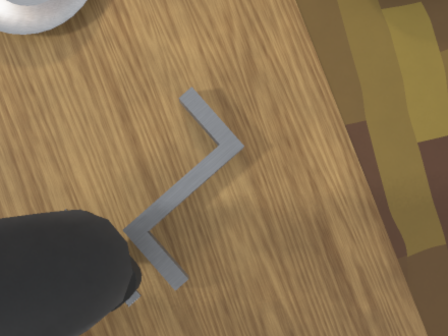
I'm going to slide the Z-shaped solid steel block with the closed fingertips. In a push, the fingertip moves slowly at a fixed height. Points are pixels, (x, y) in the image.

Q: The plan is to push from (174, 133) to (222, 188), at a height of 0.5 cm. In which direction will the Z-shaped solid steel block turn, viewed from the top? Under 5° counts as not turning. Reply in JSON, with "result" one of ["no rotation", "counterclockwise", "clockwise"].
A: {"result": "clockwise"}
